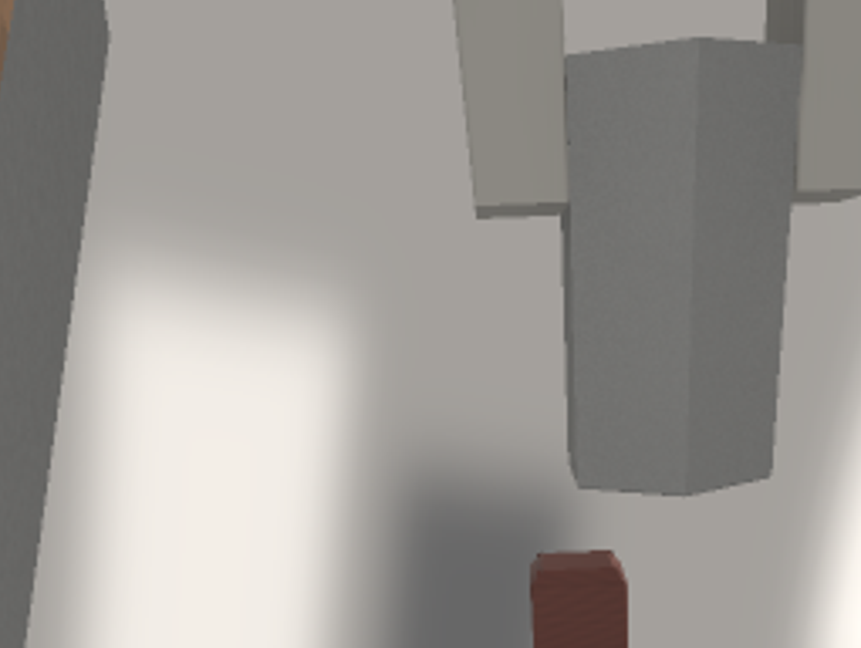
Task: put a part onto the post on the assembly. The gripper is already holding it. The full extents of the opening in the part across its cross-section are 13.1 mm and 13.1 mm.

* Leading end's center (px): [665, 471]
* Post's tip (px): [576, 560]
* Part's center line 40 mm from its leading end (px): [672, 87]
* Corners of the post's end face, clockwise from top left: [536, 552], [611, 548], [618, 568], [537, 572]
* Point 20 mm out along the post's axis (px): [571, 404]
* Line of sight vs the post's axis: 75.4°
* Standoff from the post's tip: 12 mm
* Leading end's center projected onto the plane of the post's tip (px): [664, 563]
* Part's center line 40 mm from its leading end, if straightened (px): [668, 91]

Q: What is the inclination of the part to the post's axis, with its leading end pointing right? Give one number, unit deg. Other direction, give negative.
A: -0.4

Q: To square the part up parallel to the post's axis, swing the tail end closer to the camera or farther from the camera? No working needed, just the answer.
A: Farther

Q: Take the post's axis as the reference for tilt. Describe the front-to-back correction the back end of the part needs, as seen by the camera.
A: Leaning away from the camera

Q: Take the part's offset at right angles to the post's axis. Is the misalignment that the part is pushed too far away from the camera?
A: No

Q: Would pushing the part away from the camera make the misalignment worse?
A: No
